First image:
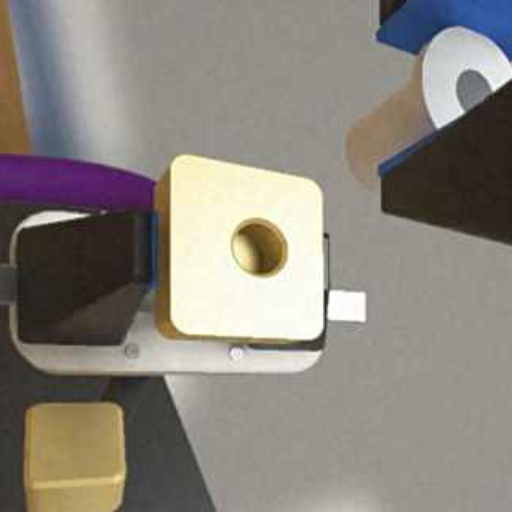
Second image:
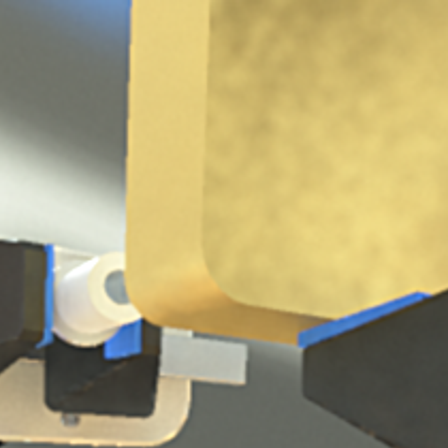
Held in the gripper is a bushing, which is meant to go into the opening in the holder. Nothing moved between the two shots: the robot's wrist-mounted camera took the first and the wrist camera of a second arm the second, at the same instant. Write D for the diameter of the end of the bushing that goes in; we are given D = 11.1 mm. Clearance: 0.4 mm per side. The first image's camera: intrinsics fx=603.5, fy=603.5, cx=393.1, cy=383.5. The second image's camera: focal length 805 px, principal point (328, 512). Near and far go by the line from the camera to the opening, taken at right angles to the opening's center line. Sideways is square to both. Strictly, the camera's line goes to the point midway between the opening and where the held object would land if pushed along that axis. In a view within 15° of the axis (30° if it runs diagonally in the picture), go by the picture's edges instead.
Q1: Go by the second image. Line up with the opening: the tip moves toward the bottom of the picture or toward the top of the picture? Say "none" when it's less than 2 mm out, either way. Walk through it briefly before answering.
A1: Tip at (121, 287), opening at (325, 150)
Gap along the axis ≈ 59.6 mm
Pushed straight in, it lands at (323, 200)
Its miss has a component of 45.3 px toward the bottom of the picture
Scale that way ≈ 10.58 px/mm
Offset = 45.3 / 10.58 = 4.3 mm
Answer: up

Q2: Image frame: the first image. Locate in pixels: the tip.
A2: (379, 156)

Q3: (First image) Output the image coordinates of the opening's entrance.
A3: (260, 247)

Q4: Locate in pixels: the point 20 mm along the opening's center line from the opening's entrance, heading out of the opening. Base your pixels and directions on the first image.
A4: (296, 227)

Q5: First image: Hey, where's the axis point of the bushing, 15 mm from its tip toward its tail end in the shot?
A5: (444, 114)

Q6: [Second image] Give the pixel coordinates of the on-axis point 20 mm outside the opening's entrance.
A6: (233, 197)

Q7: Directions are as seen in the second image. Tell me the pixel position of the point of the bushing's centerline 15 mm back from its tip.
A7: (92, 299)

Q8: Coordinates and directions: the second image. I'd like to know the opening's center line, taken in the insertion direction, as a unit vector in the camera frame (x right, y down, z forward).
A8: [0.56, 0.08, -0.83]

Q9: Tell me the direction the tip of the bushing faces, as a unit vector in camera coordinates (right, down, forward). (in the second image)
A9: [0.56, 0.08, -0.83]

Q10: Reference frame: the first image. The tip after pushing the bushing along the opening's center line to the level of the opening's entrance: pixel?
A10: (239, 244)
